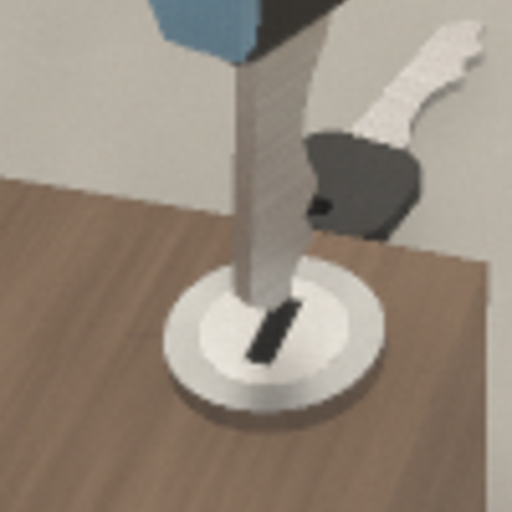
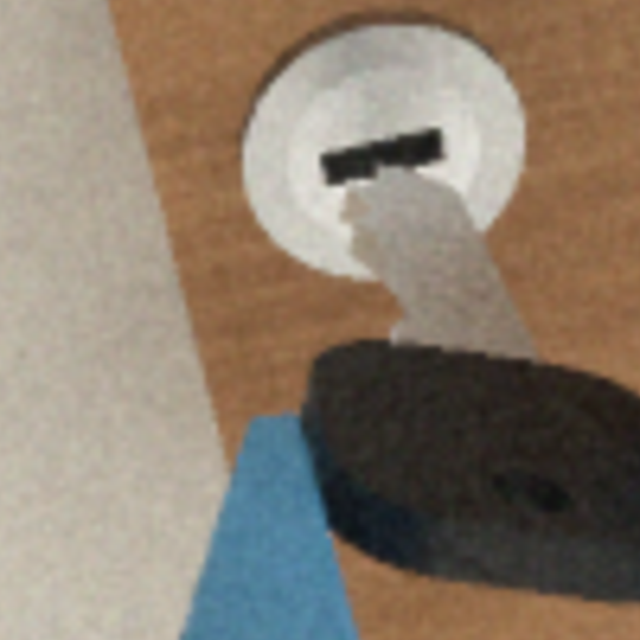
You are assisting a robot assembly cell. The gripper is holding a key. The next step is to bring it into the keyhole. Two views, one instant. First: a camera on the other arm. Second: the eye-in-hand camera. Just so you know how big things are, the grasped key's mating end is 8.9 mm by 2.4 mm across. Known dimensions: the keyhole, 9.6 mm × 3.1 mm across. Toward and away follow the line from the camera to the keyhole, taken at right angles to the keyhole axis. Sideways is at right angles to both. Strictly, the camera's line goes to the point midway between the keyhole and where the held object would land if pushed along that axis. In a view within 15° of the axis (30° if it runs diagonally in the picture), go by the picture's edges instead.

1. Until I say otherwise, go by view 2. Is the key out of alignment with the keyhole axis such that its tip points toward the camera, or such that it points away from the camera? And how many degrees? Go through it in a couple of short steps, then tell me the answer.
Tip at x=389, y=181
50 mm back along its center line: x=520, y=517
If it were straight, that would be at x=506, y=619
The difference has a component of 90.8 px toward the camera
At about 14.51 px/mm, that's 90.8 / 14.51 = 6.3 mm
Its rear end leans asin(6.3 / 50) = 7° that way, so its tip points away from the camera
So: Away, 7°
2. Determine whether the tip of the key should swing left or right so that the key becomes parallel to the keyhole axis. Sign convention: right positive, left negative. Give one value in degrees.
2
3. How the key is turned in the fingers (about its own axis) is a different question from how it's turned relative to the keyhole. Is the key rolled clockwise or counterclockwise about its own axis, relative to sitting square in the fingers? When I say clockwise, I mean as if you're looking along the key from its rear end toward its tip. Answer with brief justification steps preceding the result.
Across its tip, its midline runs from x=372, y=179 to x=406, y=184
Square in the fingers, that would run from x=371, y=183 to x=407, y=179
So it's rolled about 16° clockwise
So: Clockwise
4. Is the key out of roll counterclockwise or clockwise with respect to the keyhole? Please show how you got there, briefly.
Across its tip, its midline runs from x=372, y=179 to x=406, y=184
Matched to the keyhole, that would run from x=372, y=185 to x=407, y=177
So it's rolled about 23° clockwise
So: Clockwise
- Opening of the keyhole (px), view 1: x=273, y=330
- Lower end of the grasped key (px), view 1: x=272, y=297
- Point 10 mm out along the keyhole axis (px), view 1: x=265, y=255
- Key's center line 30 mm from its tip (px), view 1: x=282, y=59
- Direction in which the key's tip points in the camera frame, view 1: [-0.08, 0.56, 0.82]
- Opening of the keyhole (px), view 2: x=382, y=157
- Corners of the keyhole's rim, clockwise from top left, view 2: x=318, y=153, x=441, y=125, x=446, y=161, x=325, y=187
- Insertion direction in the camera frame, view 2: [0.04, -0.60, 0.80]
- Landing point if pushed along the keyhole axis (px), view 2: x=382, y=154
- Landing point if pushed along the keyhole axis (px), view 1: x=276, y=330
